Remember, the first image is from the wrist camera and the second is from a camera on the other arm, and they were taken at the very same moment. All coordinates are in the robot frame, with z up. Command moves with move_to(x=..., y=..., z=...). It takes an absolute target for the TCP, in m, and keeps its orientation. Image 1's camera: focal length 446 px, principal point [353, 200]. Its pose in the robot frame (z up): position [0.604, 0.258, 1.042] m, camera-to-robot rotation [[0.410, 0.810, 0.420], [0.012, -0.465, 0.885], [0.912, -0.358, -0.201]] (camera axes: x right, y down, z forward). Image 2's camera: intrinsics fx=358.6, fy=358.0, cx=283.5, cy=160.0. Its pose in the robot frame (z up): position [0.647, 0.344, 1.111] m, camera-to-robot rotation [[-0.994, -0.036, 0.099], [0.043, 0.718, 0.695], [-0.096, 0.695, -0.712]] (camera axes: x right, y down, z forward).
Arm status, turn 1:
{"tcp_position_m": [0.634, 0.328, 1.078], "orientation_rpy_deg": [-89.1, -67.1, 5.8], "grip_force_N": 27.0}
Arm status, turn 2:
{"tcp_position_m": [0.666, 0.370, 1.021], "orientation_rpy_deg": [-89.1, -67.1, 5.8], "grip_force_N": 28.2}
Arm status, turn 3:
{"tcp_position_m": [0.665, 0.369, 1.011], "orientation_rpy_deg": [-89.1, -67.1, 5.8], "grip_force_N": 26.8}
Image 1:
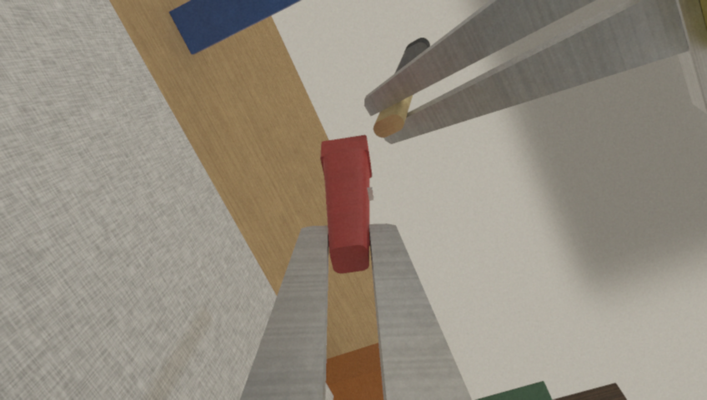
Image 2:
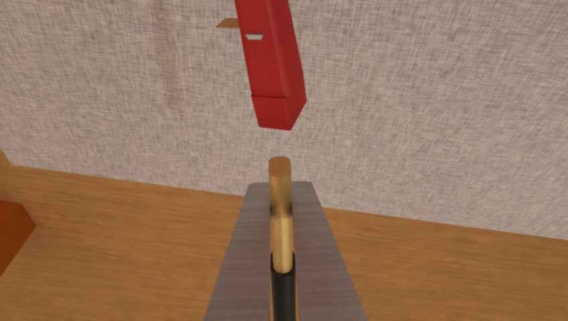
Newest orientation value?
[-89.1, -67.1, 5.8]
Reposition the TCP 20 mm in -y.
move_to(x=0.665, y=0.349, z=1.011)
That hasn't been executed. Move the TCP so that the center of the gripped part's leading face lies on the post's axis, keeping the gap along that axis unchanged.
move_to(x=0.665, y=0.365, z=1.027)
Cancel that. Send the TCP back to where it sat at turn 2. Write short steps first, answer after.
Now at [0.665, 0.369, 1.011]
Move by [0.001, 0.001, 0.010]
x: 0.665 + 0.001 = 0.666
y: 0.369 + 0.001 = 0.370
z: 1.011 + 0.010 = 1.021
So: move_to(x=0.666, y=0.370, z=1.021)
